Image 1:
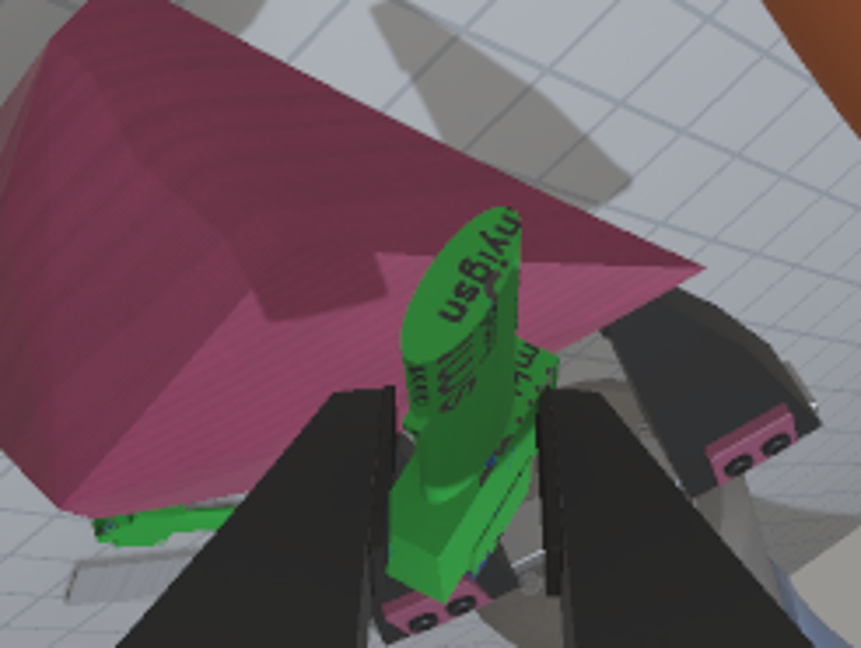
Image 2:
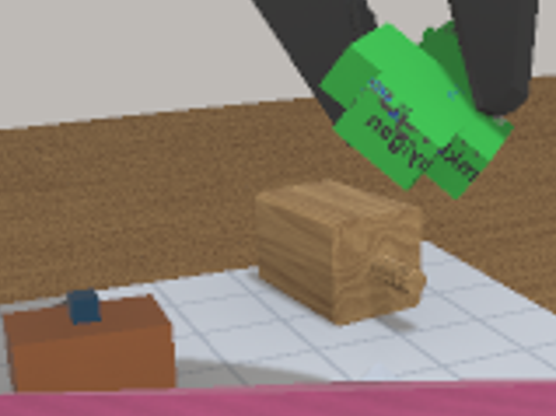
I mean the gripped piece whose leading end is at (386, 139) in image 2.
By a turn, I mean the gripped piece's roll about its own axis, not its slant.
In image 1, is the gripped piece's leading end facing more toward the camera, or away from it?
away
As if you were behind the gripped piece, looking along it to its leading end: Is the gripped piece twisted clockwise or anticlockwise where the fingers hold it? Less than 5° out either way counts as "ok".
clockwise
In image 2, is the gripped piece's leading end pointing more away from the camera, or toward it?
toward
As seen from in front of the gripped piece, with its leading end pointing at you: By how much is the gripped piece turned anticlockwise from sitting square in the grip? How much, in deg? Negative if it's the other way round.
+29.2
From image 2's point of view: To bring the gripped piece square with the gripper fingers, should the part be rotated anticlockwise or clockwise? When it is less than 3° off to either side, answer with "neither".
clockwise
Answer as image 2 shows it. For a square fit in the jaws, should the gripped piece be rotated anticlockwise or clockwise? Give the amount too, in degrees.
clockwise, 29.2°
